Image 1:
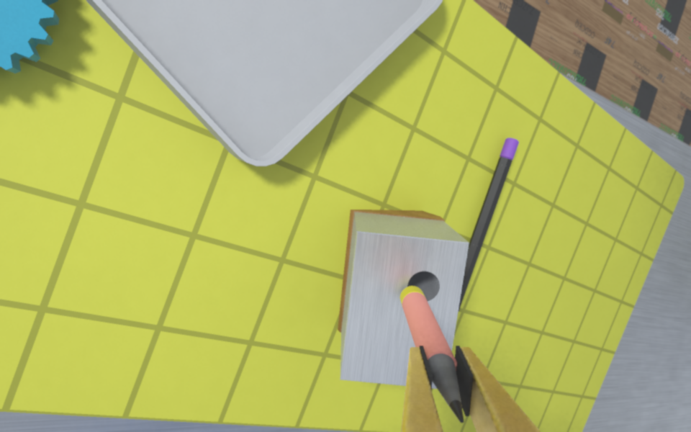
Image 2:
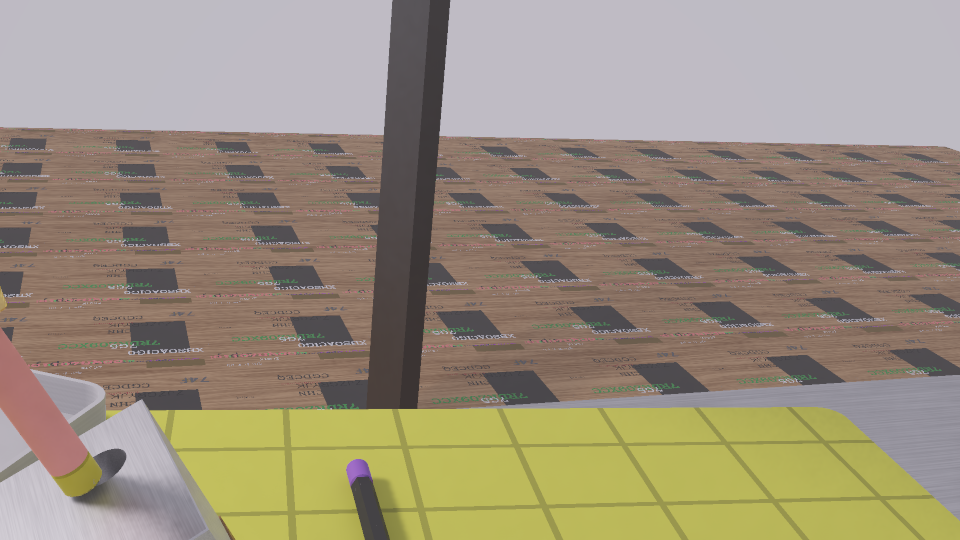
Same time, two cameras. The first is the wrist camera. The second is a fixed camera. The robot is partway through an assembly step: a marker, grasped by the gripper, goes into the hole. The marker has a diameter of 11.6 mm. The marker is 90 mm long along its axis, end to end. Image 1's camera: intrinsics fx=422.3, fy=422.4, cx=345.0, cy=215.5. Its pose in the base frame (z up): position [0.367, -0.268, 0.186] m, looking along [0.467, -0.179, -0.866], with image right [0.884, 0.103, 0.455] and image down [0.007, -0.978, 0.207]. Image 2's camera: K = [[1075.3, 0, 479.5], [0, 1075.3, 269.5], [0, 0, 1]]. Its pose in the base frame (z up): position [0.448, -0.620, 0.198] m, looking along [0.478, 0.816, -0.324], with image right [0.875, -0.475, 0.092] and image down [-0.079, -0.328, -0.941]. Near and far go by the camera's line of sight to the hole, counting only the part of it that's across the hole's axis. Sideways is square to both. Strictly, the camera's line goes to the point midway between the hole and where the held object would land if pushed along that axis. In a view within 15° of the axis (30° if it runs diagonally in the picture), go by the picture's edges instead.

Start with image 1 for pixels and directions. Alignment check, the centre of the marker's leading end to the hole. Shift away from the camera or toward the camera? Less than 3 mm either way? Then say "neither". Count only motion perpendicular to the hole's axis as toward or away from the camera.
neither
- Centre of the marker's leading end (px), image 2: (84, 483)
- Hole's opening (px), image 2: (101, 468)
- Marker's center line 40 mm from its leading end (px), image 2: (7, 378)
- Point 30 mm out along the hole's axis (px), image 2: (46, 390)
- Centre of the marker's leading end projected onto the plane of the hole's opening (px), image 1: (411, 295)
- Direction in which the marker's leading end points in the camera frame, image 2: [0.32, 0.80, 0.51]
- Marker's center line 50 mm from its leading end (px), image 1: (432, 347)
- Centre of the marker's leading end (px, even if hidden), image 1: (411, 296)
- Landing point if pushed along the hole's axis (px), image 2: (87, 487)
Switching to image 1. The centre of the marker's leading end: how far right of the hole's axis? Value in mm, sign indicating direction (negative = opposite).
-7.3
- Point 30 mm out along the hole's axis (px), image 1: (436, 311)
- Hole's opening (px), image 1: (423, 286)
